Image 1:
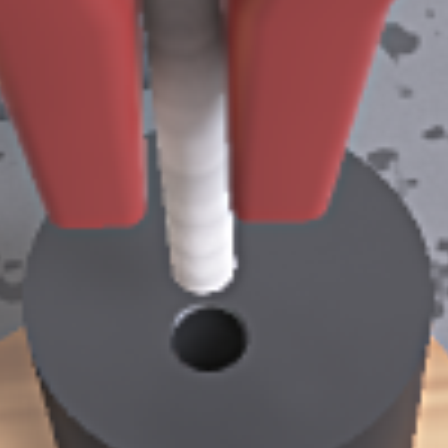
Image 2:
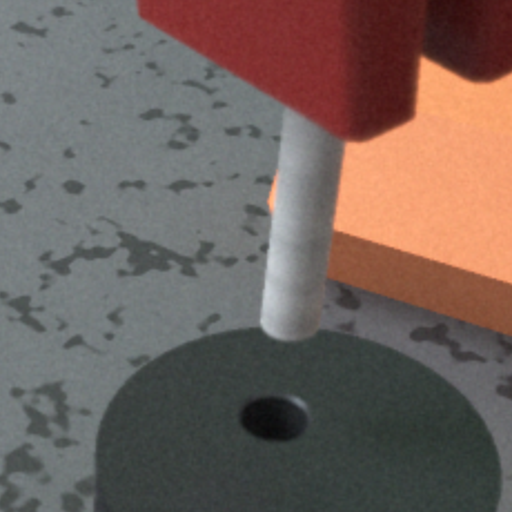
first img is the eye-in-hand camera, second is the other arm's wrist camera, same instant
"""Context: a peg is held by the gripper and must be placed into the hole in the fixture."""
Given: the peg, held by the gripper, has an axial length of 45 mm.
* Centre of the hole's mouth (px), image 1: (208,337)
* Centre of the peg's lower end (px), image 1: (203,265)
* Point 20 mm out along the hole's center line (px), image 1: (197,201)
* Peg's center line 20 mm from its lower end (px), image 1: (189,108)
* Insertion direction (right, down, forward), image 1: [0.07, 0.53, 0.85]
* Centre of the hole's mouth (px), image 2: (274,416)
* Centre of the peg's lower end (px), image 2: (290,322)
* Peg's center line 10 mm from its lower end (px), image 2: (303,220)
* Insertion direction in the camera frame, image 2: [0.03, 0.68, 0.73]
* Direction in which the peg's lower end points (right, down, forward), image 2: [0.03, 0.68, 0.73]
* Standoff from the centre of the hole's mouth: 10.6 mm
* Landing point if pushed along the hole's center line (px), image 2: (277,419)
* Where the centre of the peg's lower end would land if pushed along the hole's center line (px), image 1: (208,333)
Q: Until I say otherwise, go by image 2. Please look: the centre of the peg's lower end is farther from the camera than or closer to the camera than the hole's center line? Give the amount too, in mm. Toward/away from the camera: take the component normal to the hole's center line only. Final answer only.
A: 0.3 mm closer
